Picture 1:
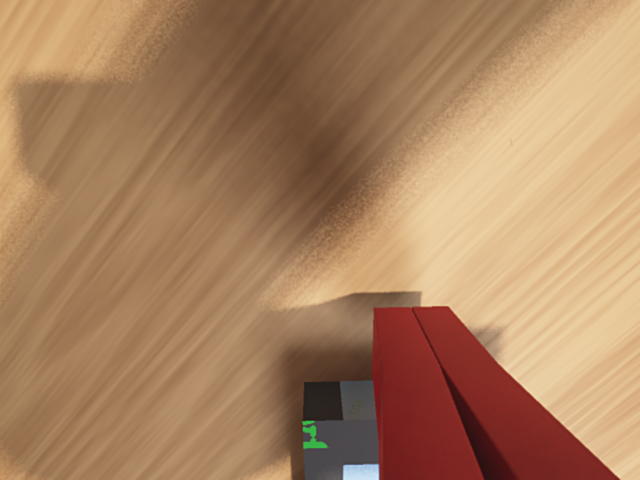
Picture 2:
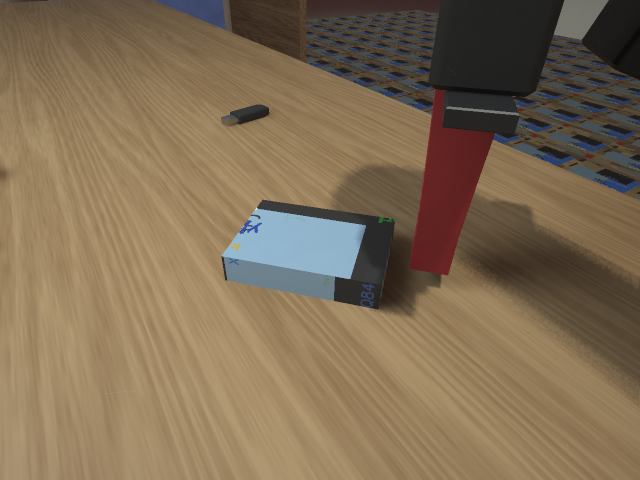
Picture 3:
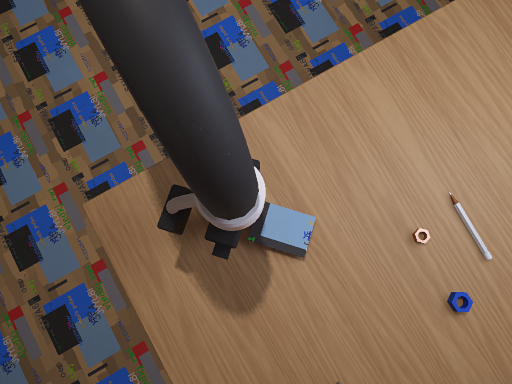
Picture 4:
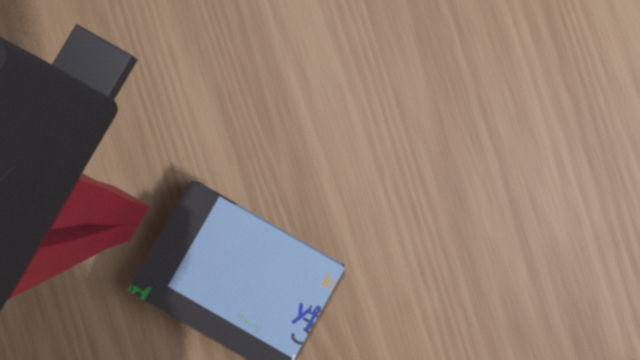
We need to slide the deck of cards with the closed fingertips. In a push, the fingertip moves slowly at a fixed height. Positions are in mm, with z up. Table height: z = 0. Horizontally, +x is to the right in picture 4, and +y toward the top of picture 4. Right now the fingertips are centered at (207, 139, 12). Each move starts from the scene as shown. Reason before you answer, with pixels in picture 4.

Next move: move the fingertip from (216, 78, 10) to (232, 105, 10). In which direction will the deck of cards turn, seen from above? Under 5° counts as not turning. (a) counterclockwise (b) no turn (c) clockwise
Center of mass: (238, 276)
Path: (140, 342) to (173, 284)
Looking along the push, its line passes 25 mm left of the center of mass.
Pushing on the left turns it clockwise.
Answer: c

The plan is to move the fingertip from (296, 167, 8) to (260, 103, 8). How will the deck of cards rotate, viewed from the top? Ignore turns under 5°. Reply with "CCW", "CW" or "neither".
Center of mass: (238, 276)
Path: (309, 154) to (233, 287)
The line of the push goes through the center of mass.
That leaves almost no lever to turn it.
Answer: neither
